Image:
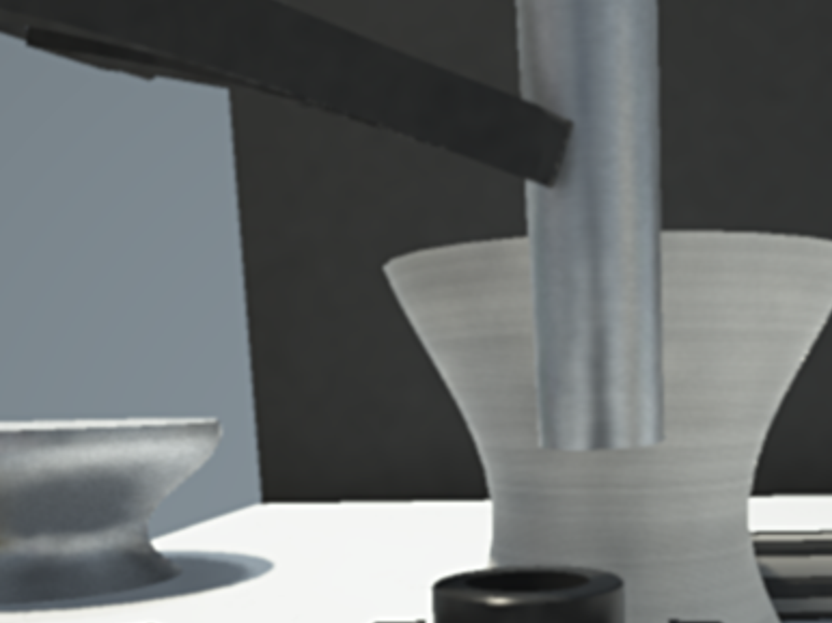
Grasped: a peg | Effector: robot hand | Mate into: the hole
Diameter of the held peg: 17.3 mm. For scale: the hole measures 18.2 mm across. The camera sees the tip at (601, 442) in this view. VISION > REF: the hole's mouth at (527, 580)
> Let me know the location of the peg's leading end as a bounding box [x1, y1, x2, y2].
[539, 435, 663, 450]
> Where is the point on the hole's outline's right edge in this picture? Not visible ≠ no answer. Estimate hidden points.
(590, 579)
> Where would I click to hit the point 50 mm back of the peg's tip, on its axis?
(587, 39)
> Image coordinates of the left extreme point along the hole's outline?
(464, 581)
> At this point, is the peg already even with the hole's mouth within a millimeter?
No
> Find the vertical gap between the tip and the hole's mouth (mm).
20 mm
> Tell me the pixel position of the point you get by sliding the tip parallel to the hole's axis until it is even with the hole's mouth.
(602, 581)
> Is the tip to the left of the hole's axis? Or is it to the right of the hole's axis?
Right
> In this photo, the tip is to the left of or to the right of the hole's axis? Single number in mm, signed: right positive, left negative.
+11
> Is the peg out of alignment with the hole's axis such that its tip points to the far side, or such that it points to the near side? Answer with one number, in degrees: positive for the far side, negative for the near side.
+3
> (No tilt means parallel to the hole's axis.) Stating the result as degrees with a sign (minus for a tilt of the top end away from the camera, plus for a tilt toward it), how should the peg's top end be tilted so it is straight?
-3°
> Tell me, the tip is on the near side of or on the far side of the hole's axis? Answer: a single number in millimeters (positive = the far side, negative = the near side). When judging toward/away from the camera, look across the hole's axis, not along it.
-1
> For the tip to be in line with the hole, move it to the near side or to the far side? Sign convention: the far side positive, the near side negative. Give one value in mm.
+1
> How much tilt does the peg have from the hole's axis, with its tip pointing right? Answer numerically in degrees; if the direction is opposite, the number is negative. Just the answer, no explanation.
+2
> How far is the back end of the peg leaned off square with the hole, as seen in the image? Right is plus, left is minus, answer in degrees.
-2°
